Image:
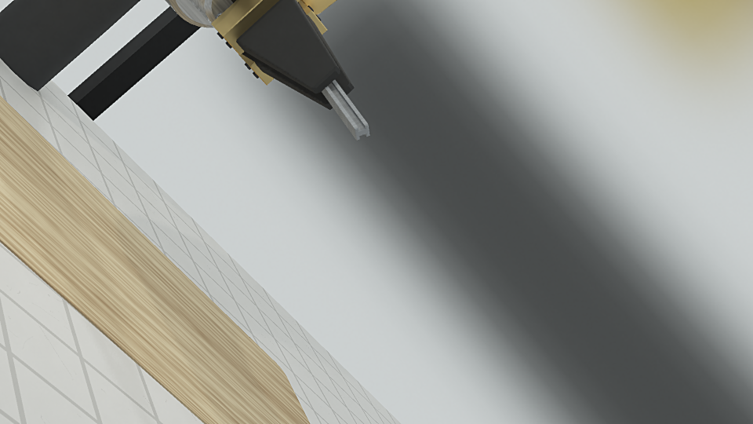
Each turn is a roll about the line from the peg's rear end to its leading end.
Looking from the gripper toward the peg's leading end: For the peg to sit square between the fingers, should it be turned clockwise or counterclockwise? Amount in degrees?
Clockwise, 25°

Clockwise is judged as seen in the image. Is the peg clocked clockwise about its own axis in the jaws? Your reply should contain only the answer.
Yes

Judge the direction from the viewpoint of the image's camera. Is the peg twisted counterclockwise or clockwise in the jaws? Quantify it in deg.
Clockwise, 25°

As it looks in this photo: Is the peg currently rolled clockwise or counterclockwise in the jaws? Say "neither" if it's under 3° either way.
Clockwise
